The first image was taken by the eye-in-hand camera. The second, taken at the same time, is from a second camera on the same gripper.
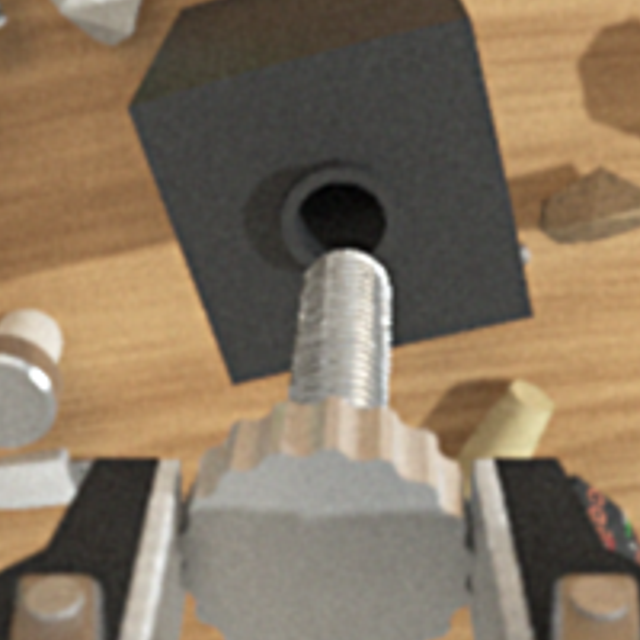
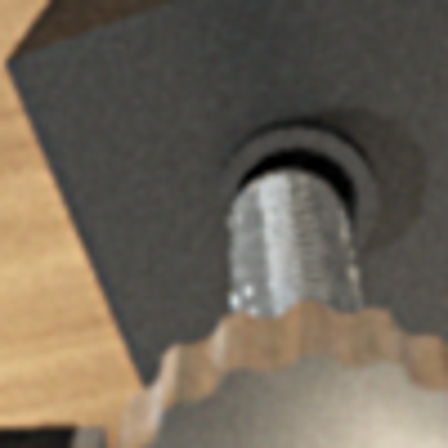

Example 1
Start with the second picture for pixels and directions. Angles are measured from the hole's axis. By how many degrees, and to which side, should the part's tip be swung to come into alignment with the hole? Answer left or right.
3 degrees, right
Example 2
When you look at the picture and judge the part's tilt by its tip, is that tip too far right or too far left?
The tip is too far left.
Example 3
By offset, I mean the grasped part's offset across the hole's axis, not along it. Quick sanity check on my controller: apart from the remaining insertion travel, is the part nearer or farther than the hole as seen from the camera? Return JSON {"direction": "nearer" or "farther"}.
{"direction": "nearer"}
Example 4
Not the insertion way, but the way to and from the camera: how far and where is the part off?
3 mm too close to the camera
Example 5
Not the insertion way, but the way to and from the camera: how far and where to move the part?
3 mm farther from the camera
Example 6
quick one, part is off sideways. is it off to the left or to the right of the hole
to the left
